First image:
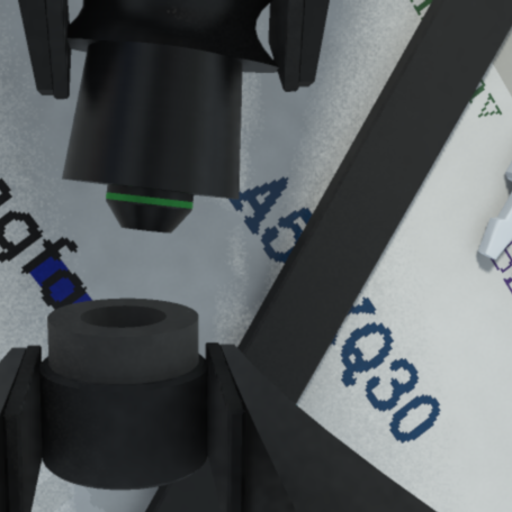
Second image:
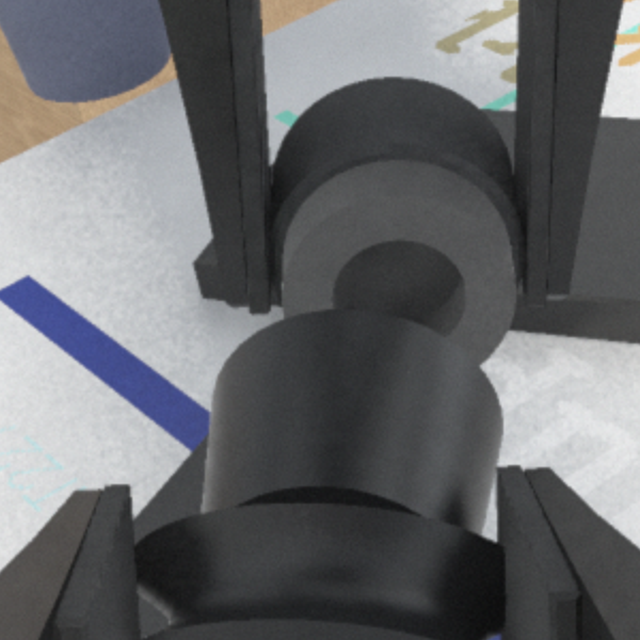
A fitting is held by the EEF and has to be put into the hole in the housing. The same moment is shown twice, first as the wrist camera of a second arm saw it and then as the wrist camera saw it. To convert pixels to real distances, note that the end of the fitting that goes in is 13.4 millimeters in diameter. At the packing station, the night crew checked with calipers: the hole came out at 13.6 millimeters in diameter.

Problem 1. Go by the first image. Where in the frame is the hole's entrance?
(123, 316)
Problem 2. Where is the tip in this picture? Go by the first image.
(146, 230)
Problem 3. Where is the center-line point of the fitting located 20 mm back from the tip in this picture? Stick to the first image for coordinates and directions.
(160, 99)
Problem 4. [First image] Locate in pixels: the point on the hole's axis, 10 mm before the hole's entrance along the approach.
(122, 253)
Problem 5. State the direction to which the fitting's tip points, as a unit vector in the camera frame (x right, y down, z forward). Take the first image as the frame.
[-0.11, 0.99, 0.11]
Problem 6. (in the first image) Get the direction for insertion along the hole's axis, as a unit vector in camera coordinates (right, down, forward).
[0.00, 0.97, 0.26]
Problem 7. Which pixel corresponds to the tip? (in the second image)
(364, 374)
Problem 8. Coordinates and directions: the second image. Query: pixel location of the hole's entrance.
(399, 298)
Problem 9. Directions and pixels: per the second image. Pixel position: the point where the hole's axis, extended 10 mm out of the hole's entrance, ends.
(402, 352)
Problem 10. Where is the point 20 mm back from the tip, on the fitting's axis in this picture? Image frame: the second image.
(341, 526)
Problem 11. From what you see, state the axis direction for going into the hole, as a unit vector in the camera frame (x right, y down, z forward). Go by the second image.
[-0.07, -0.57, 0.82]
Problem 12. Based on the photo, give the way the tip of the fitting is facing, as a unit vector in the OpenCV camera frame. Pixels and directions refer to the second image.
[0.06, -0.68, 0.73]
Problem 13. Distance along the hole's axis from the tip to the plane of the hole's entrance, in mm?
14 mm
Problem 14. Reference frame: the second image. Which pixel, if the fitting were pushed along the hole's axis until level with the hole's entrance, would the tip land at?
(362, 299)
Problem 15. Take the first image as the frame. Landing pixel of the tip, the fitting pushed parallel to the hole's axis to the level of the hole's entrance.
(147, 315)
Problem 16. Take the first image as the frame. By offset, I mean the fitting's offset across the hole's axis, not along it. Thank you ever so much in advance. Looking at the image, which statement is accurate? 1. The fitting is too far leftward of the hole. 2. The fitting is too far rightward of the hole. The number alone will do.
2
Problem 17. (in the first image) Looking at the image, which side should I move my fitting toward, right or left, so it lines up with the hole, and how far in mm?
Left, 4 mm
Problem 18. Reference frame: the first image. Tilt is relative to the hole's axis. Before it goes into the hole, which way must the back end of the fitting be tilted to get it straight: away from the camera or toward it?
The back end must be tilted 8° toward the camera.
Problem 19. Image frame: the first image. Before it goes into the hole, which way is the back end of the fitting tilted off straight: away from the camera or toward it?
The back end is tilted 8° away from the camera.
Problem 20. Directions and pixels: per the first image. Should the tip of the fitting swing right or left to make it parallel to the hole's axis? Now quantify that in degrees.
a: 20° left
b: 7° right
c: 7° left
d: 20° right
b
